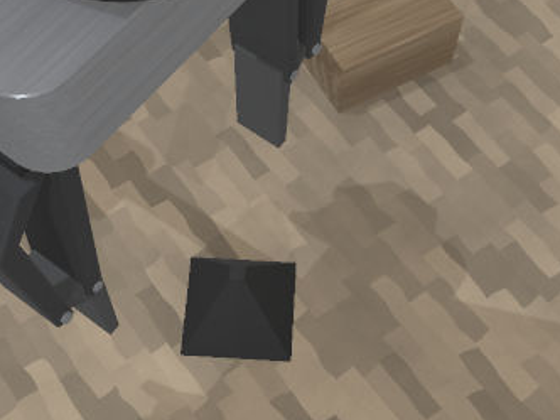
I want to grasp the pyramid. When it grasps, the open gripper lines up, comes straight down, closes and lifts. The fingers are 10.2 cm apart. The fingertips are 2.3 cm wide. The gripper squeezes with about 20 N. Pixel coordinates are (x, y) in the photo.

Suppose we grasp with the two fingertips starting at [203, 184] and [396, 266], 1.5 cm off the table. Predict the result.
The fingers miss it, and close on air.
